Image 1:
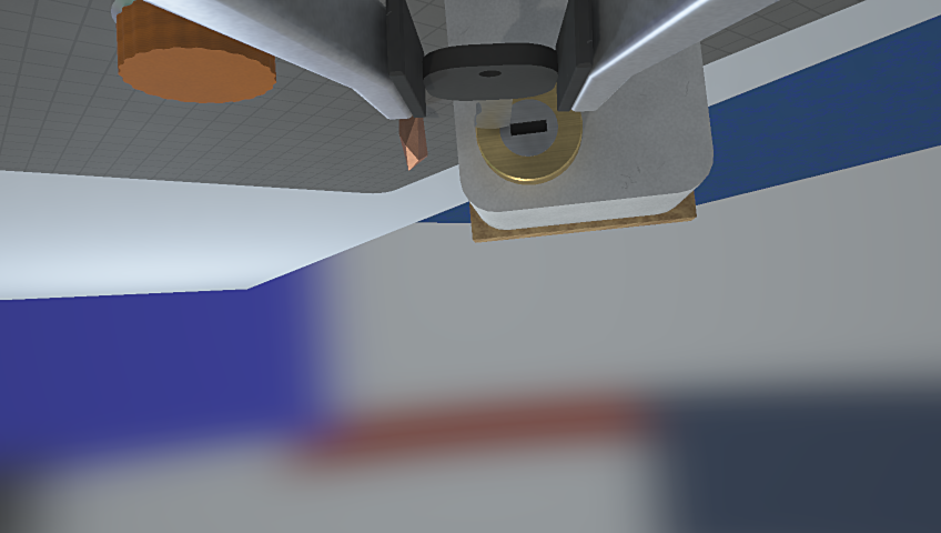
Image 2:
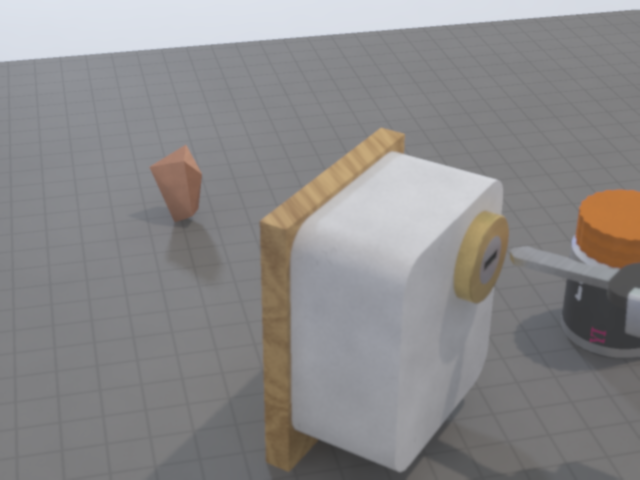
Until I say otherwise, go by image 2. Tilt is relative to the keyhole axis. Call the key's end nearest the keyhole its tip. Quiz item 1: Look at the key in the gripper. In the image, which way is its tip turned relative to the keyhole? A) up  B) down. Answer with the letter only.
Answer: B
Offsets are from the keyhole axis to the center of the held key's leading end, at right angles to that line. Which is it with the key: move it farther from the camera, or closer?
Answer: Move it closer to the camera, 8.3 mm.
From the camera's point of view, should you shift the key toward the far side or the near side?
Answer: The near side
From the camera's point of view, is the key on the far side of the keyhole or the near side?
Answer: The far side
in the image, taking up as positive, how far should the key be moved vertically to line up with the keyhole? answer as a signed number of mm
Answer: -3.9 mm
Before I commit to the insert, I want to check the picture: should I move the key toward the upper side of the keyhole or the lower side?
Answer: Move it toward the lower side in the picture.
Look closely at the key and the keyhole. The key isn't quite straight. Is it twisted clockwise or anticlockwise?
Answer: clockwise
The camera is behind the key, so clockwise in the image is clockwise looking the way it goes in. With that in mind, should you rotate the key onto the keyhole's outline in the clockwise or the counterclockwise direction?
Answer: Rotate it in the counterclockwise direction.
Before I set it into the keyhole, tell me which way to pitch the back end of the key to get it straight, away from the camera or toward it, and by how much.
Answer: Away from the camera by 7°
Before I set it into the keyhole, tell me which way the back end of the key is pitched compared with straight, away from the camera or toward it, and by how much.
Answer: Toward the camera by 7°
